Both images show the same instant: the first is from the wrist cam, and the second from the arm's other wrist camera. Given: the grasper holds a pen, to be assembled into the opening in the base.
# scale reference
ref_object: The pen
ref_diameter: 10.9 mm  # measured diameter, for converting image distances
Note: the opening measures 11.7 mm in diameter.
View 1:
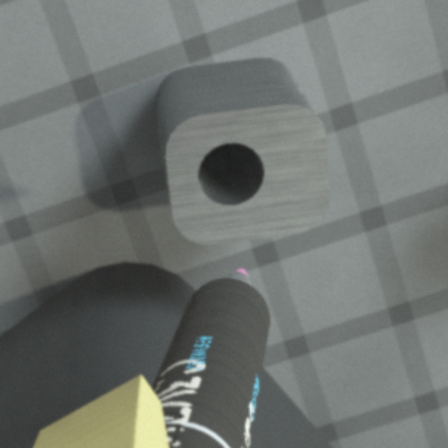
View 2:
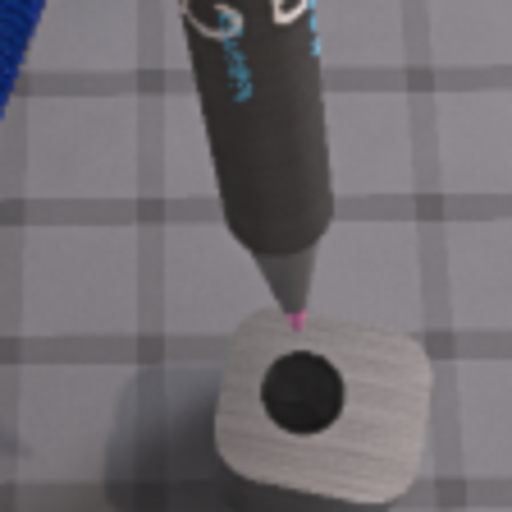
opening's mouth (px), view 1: [231, 174]
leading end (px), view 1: [241, 272]
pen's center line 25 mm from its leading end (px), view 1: [227, 318]
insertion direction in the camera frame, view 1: [-0.01, -0.39, 0.92]
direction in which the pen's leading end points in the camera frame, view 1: [0.18, -0.23, 0.96]
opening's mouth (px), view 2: [303, 392]
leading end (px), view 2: [297, 328]
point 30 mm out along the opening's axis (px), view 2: [320, 336]
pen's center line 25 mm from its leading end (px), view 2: [279, 210]
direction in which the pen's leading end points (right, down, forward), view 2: [0.13, 0.56, 0.82]
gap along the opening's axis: 38 mm
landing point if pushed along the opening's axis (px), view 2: [280, 400]
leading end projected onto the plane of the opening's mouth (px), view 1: [216, 185]
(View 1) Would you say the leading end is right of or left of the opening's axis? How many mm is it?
3 mm left
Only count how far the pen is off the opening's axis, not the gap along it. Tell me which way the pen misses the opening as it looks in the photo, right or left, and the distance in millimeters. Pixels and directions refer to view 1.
Left, 3 millimeters
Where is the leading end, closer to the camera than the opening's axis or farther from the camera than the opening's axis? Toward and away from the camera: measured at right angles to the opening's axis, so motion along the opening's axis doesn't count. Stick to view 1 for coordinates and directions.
farther
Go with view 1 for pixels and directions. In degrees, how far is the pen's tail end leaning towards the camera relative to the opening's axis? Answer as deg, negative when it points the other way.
13
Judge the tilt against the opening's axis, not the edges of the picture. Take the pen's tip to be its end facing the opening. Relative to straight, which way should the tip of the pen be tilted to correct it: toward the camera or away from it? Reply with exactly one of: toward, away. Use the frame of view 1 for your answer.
toward
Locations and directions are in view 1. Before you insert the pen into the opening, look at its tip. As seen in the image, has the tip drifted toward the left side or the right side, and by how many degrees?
The right side, 8 degrees
